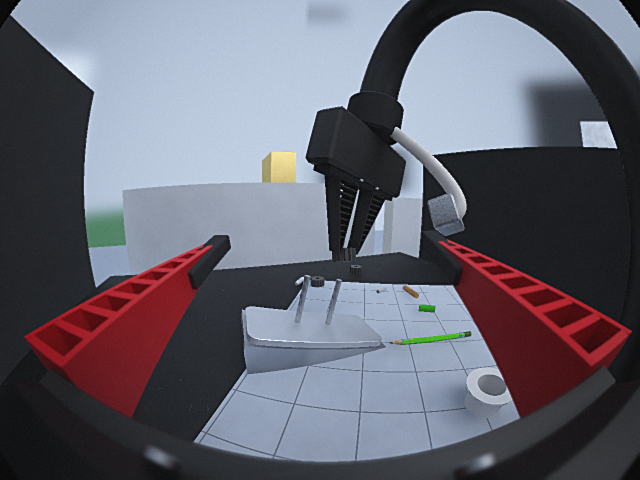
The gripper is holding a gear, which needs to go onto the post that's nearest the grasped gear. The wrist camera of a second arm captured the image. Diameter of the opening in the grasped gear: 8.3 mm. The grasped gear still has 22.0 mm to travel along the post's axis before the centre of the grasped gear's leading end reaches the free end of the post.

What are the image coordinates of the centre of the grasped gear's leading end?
[344, 261]
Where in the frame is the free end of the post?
[339, 279]
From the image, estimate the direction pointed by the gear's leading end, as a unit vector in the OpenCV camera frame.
[0.04, 0.99, -0.12]
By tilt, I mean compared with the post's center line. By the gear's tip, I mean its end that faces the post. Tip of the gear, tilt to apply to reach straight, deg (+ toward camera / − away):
-11°
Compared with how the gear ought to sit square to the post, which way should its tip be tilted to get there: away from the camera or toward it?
Away from the camera
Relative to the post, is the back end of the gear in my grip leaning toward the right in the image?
No
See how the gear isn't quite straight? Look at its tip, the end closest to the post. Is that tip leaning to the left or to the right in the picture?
Right
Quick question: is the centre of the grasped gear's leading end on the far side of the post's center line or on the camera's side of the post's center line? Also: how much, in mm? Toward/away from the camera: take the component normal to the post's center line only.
Can't tell exactly from this view: somewhere between 12 mm to the camera's side and 7 mm to the far side. I'd look again from closer, or from another side.
